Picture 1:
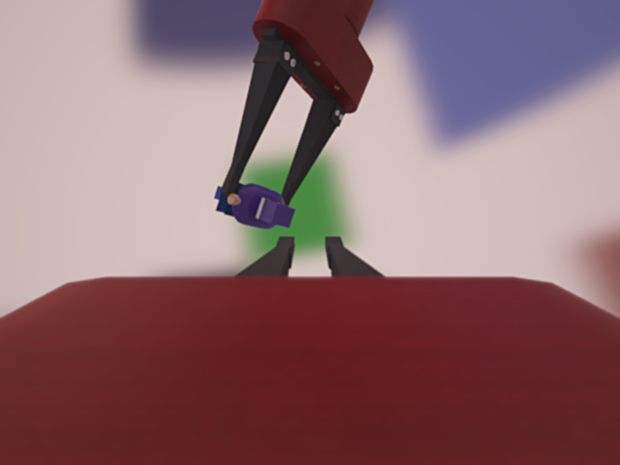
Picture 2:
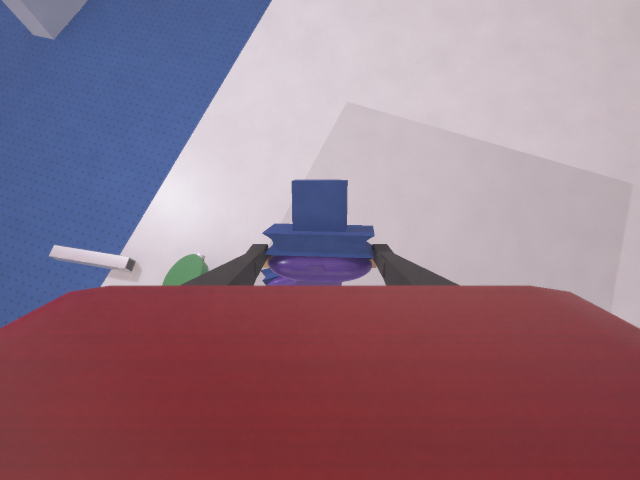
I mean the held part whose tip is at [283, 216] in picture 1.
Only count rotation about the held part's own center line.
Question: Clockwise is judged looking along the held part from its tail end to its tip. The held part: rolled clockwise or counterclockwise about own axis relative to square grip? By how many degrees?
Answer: Clockwise, 6°
